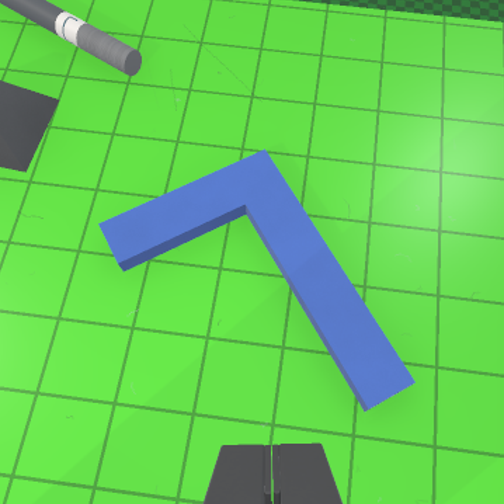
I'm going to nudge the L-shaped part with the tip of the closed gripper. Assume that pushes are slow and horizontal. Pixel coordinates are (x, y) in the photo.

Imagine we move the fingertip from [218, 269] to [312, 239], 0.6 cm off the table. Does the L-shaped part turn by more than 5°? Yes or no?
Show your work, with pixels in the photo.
In the photo, it goes mostly right.
The center of mass is at [265, 253].
The push's line passes through the center of mass.
Pushing right, through the center of mass, slides it with almost no turn.
Answer: No
